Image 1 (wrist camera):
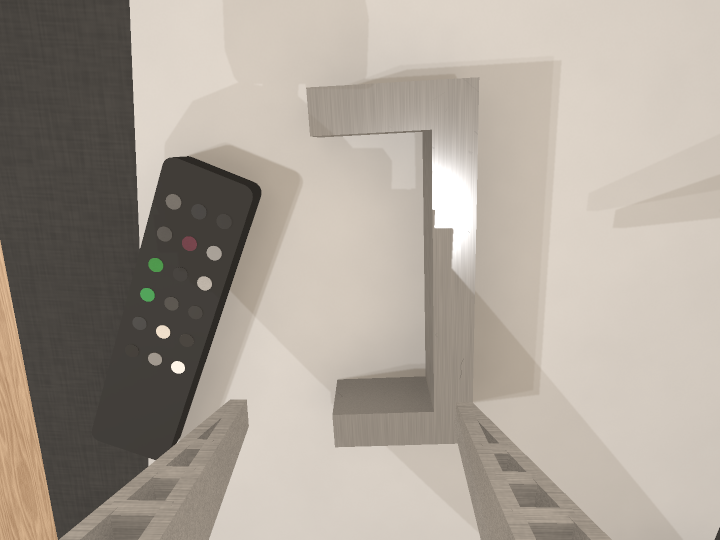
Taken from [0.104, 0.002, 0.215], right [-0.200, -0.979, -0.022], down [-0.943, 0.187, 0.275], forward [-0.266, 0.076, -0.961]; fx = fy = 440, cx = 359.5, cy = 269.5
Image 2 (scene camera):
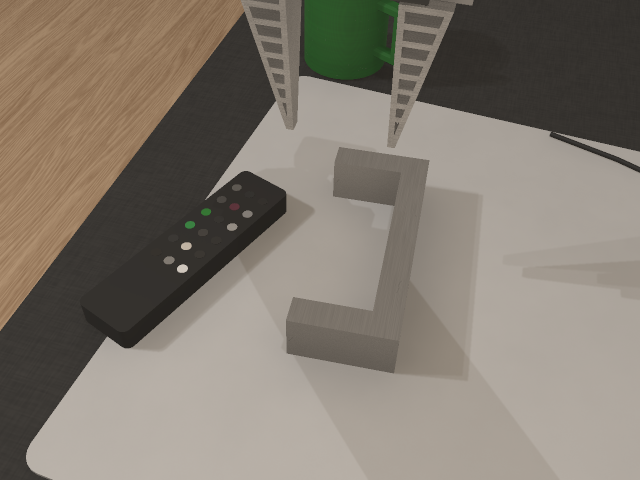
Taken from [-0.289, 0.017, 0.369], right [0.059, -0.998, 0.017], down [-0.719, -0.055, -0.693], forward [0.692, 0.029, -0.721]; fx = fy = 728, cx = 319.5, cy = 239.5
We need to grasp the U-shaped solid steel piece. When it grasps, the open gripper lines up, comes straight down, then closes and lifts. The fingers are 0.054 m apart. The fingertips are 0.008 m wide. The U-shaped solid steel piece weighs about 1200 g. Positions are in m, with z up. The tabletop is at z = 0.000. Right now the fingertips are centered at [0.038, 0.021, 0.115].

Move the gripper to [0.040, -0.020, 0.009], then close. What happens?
It's held firmly, and lifts cleanly.

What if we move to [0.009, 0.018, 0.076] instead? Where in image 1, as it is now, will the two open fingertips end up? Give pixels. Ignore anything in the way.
[304, 417] and [453, 419]

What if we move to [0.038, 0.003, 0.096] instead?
[320, 366] and [501, 368]

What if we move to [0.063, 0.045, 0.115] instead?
[127, 343] and [342, 345]
